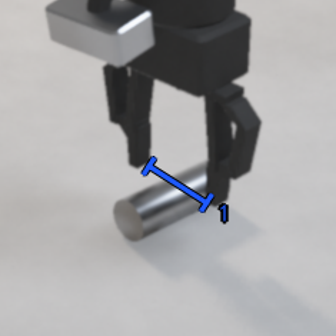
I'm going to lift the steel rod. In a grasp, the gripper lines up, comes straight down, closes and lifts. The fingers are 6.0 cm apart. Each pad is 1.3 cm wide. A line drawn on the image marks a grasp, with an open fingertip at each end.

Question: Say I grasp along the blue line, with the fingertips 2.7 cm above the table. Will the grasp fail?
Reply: Yes
